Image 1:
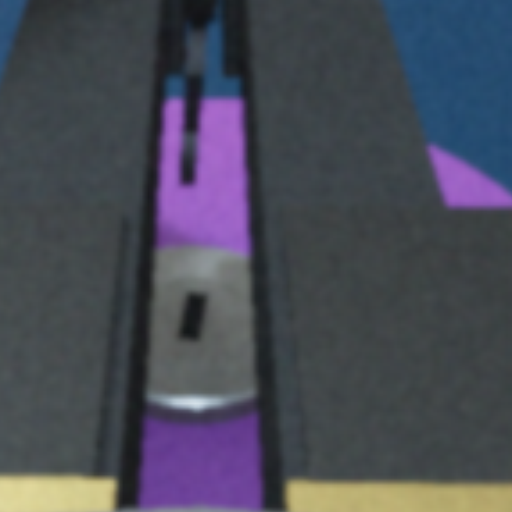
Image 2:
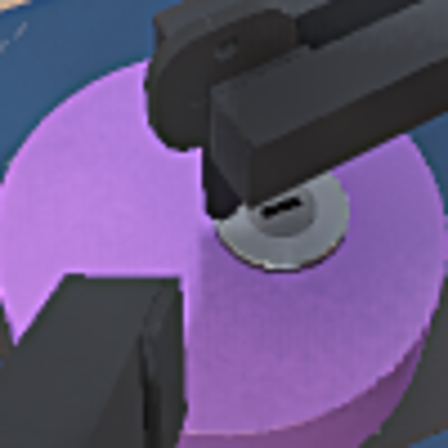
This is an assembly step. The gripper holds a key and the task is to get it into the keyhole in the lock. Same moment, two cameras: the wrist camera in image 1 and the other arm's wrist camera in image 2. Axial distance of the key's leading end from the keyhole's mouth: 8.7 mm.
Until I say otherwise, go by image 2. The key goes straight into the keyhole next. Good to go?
No. Swing the key's tail end 2 degrees to the near side, pivoting on its leading end. Roll it 7 degrees clockwise, as seen from its tail end. Move the key 10.0 mm right and 8.1 mm to the far side. Then push it straight in.
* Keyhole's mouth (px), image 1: (193, 316)
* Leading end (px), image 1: (186, 181)
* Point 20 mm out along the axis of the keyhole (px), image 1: (196, 158)
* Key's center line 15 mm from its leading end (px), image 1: (195, 67)
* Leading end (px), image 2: (225, 214)
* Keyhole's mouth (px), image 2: (280, 207)
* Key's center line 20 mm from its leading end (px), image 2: (223, 143)
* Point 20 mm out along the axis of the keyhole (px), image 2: (286, 143)
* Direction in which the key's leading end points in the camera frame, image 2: [-0.06, 0.55, 0.83]
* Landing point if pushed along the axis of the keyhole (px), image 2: (224, 241)
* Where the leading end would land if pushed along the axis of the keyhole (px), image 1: (185, 243)
